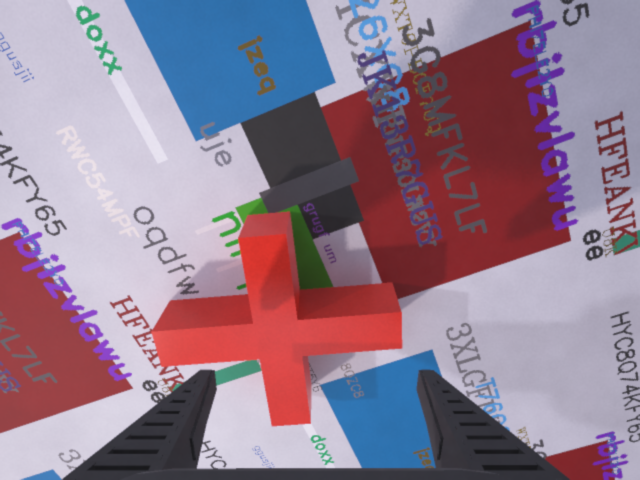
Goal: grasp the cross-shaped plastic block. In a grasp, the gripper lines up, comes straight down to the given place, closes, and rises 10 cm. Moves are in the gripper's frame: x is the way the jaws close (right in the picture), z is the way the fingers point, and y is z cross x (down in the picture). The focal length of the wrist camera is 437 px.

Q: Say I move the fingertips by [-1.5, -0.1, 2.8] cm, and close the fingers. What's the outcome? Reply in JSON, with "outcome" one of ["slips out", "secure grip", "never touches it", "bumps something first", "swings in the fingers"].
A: {"outcome": "bumps something first"}
